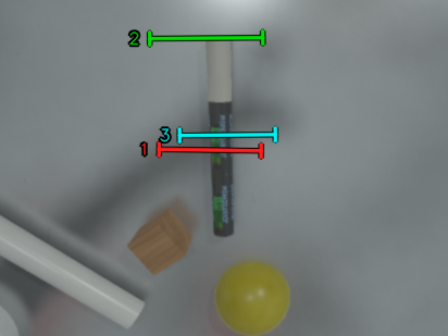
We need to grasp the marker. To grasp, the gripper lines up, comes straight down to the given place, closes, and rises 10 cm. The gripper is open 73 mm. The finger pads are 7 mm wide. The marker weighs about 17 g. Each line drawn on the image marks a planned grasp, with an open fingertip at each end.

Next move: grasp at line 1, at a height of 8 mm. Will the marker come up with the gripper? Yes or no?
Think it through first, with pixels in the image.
Open fingertips: [159, 149] and [261, 150]
Way in: clear.
The fingers overlap it by 8 mm from their tips.
Width at the pads: 15 mm
Once gripped, the pads press on it head-on.
Weight: about 17 g
Center of mass: [221, 143], 5 mm horizontally from the middle of where it's gripped
The pads can hold that.
Answer: Yes
